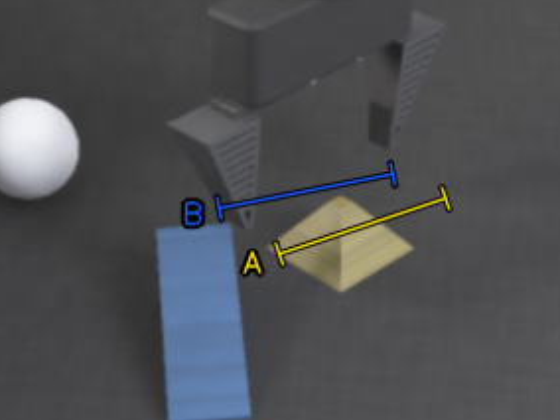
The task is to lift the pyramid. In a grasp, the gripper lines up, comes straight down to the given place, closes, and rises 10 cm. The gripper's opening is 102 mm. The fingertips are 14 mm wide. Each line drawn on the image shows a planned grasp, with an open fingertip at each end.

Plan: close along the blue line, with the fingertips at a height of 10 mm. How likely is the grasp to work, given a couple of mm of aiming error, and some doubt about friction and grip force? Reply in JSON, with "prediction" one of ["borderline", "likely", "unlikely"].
{"prediction": "unlikely"}
